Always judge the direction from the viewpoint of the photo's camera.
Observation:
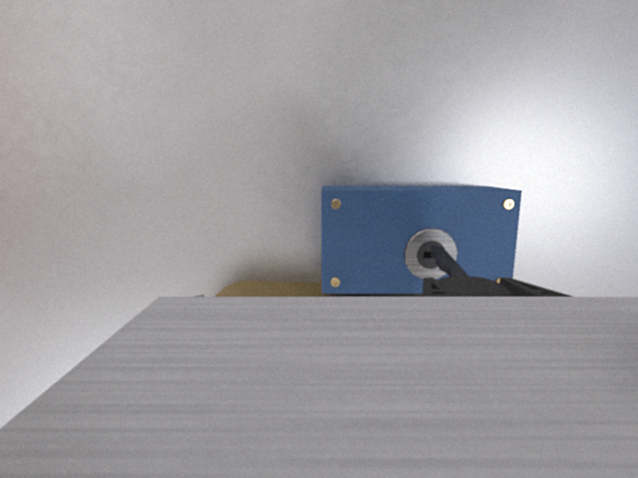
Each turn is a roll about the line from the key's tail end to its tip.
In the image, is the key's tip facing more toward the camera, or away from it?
away
